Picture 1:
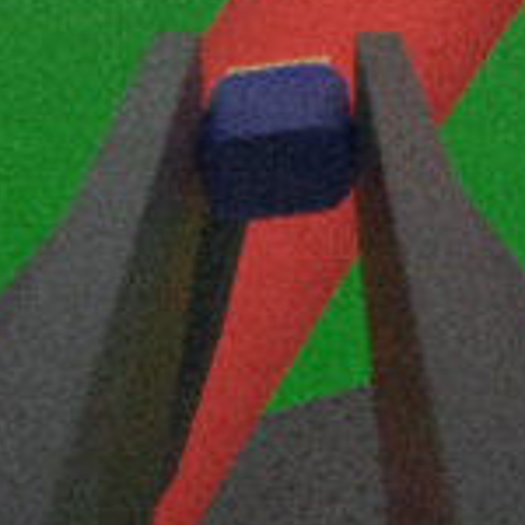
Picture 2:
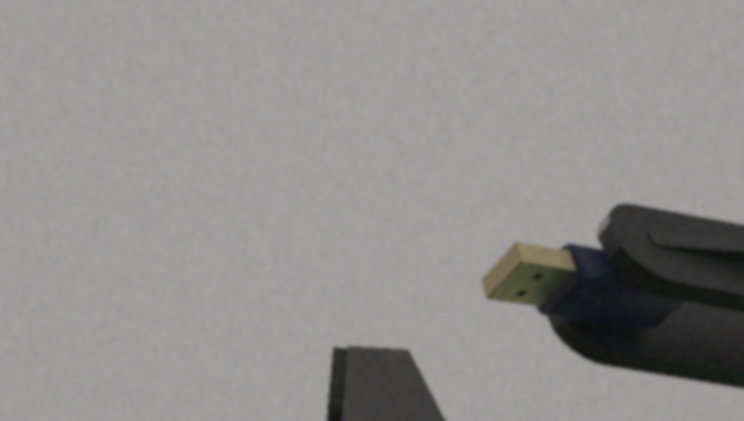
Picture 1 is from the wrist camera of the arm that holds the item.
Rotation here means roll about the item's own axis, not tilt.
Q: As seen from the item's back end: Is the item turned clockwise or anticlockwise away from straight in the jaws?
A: anticlockwise
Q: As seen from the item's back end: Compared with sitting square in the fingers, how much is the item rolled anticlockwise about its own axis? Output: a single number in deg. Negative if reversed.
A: 8
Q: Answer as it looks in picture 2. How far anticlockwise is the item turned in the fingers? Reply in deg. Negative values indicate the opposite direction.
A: -8
